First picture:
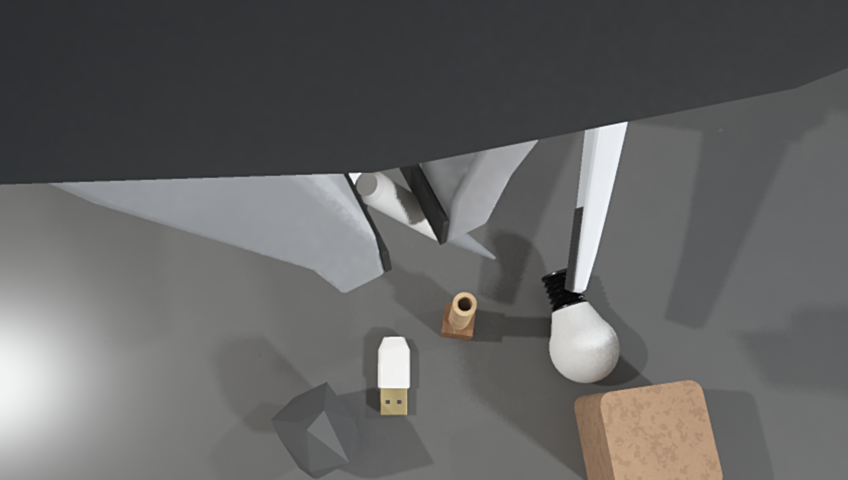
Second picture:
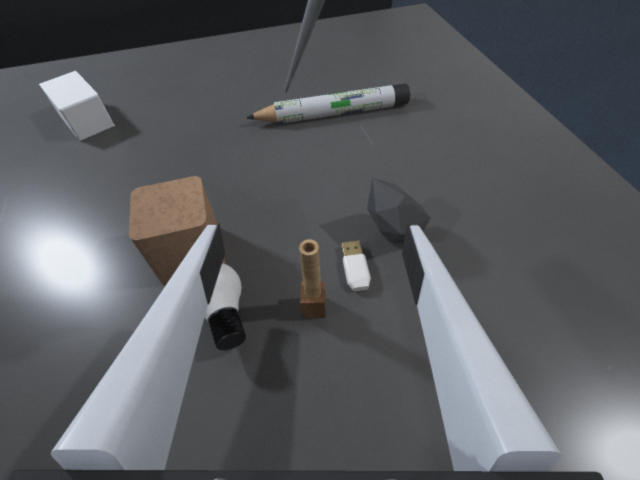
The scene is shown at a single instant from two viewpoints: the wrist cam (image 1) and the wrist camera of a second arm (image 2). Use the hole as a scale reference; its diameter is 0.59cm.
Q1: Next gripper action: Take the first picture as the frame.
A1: Tilt the held dropper's back end 24° to the right, pivoting on its tip. Move the held dropper 0.30 cm to the left. Then slide it straight in.
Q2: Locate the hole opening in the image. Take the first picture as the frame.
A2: (464, 304)
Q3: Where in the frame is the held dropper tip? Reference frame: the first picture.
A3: (493, 257)
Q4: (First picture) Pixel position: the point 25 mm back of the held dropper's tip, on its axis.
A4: (462, 239)
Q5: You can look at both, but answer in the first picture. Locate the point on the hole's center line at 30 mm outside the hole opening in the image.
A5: (470, 290)
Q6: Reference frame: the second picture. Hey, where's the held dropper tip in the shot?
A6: (285, 91)
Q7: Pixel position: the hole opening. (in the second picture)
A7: (308, 247)
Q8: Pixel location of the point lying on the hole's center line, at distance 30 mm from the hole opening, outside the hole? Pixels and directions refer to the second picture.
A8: (305, 204)
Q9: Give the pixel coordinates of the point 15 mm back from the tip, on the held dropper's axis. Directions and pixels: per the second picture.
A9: (301, 43)
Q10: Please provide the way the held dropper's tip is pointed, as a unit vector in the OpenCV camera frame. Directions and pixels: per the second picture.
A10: [-0.36, 0.64, 0.68]
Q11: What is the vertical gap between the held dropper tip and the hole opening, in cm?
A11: 8.14
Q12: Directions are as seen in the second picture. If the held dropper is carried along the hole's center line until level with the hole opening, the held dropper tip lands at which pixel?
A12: (302, 247)
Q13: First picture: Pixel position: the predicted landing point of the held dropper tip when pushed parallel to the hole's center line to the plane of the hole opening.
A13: (472, 304)
